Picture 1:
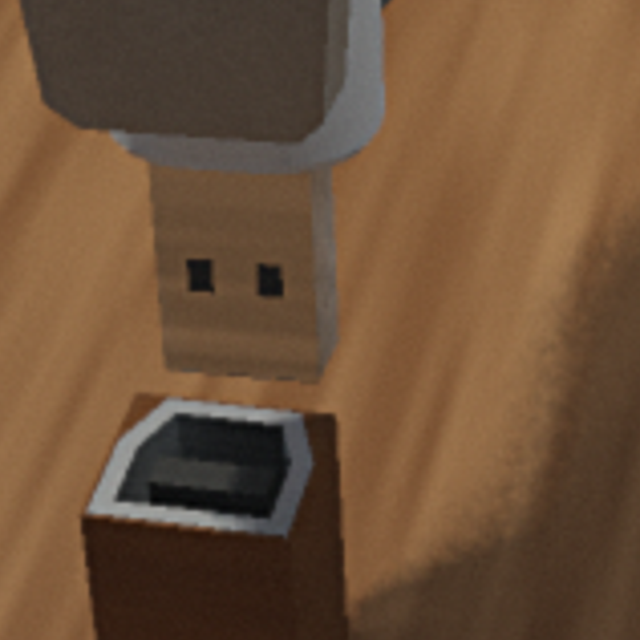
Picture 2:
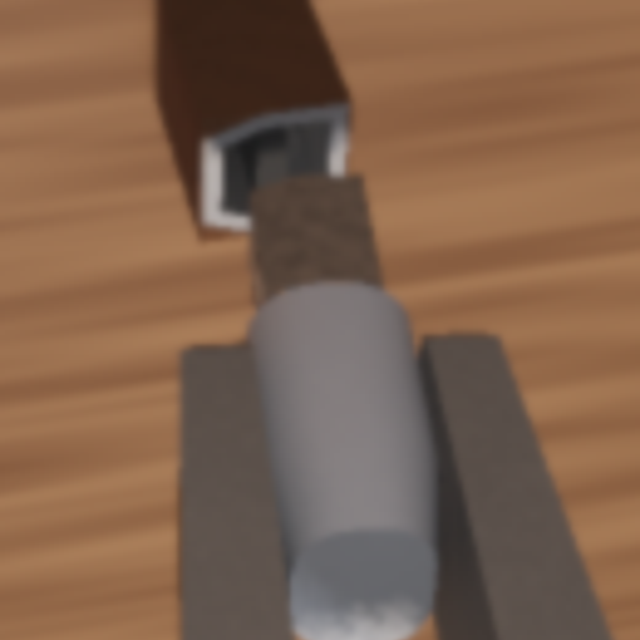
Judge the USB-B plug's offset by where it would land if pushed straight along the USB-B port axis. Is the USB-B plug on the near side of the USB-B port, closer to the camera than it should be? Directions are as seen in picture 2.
Yes
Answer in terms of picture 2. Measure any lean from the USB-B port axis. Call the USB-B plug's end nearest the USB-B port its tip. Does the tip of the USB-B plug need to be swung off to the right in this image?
No.
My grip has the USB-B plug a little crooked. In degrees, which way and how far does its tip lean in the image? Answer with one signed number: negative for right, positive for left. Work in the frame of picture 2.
-8°
